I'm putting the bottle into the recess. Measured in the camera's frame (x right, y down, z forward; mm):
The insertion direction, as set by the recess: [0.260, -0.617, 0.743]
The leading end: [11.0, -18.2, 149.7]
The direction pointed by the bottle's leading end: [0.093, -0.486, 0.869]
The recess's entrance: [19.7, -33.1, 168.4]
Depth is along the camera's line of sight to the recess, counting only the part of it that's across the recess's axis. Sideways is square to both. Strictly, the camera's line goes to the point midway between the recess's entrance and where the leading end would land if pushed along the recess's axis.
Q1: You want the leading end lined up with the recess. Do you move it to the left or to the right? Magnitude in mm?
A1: 2 mm right
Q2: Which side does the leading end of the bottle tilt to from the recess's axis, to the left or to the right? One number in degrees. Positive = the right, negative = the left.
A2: -7
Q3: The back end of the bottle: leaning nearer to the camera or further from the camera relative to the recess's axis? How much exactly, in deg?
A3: 13° nearer
